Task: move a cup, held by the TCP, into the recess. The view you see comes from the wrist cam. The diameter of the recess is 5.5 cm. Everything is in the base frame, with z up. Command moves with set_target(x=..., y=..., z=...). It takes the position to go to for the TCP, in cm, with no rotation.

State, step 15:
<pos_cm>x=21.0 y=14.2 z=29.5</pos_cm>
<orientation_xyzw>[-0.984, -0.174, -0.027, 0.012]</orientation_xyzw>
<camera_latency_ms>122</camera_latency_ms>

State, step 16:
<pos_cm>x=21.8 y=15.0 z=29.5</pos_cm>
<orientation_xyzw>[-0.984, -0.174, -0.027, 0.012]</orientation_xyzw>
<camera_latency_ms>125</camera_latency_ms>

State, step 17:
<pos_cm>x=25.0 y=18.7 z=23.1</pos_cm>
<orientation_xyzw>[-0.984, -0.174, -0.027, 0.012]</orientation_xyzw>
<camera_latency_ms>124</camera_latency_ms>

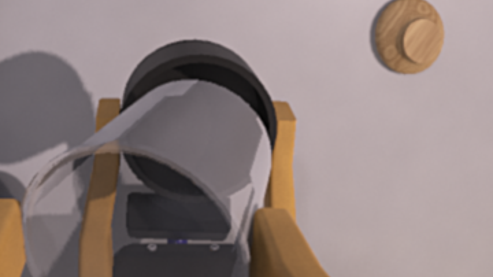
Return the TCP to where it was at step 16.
set_target(x=21.8, y=15.0, z=29.5)
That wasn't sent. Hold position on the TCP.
set_target(x=25.0, y=18.7, z=23.1)
